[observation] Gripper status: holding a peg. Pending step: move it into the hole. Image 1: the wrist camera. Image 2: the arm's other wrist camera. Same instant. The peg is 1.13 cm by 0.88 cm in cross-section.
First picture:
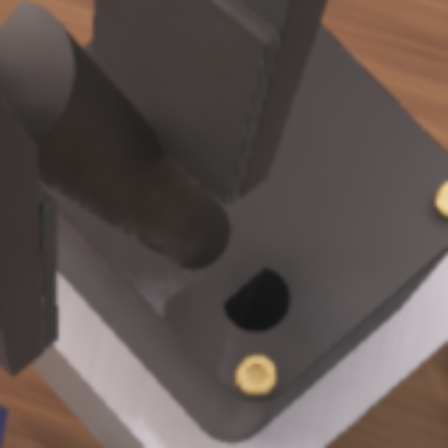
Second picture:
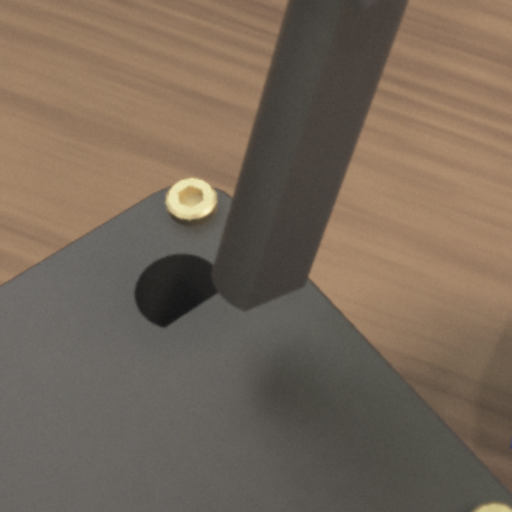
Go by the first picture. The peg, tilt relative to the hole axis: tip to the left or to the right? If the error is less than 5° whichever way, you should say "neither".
right

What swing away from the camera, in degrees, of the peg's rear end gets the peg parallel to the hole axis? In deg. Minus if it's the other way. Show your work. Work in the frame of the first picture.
Tip at (195, 233)
50 mm back along its center line: (116, 166)
If it were straight, that would be at (231, 43)
The difference has a component of 131.1 px nearer to the camera
At about 8.85 px/mm, that's 131.1 / 8.85 = 14.8 mm
Its rear end leans asin(14.8 / 50) = 17° that way, so its tip points further from the camera
So: +17

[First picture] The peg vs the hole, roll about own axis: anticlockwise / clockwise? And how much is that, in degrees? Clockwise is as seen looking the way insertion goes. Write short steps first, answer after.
Across its tip, its midline runs from (170, 260) to (221, 206)
Matched to the hole, that would run from (170, 260) to (221, 206)
So it's rolled about 0°
So: 0°

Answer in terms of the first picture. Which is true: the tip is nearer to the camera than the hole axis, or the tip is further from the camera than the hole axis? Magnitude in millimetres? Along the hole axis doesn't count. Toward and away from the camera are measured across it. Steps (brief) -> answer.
The first picture: tip at (195, 233), hole at (256, 299)
The second picture: tip at (258, 281), hole at (179, 290)
Let g be the gap along the axis, d the offset away from the first picture's camera, and s the offset to the right in the first picture
s ≈ -12.9 mm
In the first picture it looks 6.4 mm out along the axis: 0.35 g + 0.93 d + 0.1 s = 6.4
In the second picture it looks -0.7 mm out along the axis: 0.54 g - 0.71 d + 0.45 s = -0.7
Solving: g = 13.6 mm, d = 3.2 mm
So: further, 3.2 mm
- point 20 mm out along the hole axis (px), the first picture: (275, 254)
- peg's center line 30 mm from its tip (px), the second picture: (325, 76)
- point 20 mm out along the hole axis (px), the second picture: (160, 200)
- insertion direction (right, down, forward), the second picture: [-0.03, 0.52, 0.85]
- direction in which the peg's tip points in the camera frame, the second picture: [-0.29, 0.68, 0.67]
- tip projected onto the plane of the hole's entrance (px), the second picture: (264, 337)
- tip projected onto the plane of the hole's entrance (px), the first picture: (189, 265)

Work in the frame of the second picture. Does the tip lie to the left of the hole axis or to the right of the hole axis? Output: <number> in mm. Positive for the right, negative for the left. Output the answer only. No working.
+9.9
